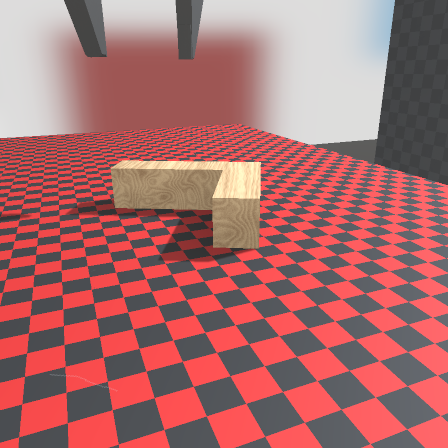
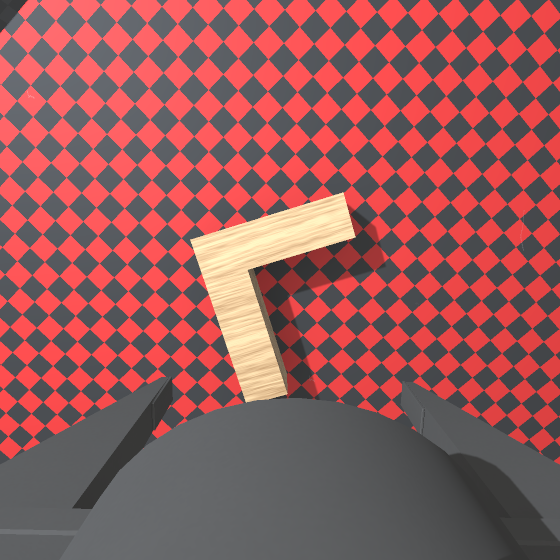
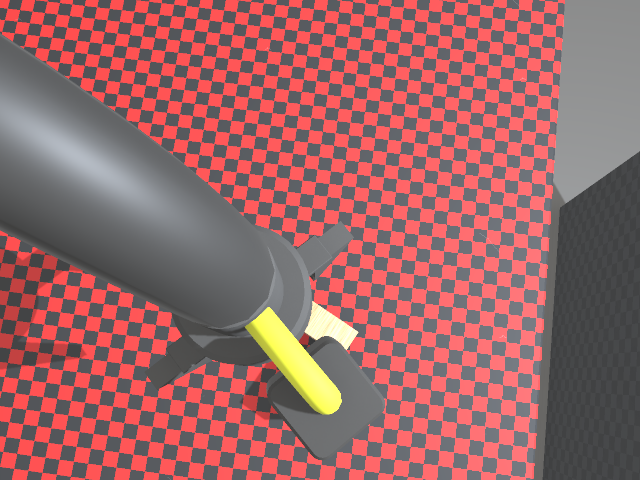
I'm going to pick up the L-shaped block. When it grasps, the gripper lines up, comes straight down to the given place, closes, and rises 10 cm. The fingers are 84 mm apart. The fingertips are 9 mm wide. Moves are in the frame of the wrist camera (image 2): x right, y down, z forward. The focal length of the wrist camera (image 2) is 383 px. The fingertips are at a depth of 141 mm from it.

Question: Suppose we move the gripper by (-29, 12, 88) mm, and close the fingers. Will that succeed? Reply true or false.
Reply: true
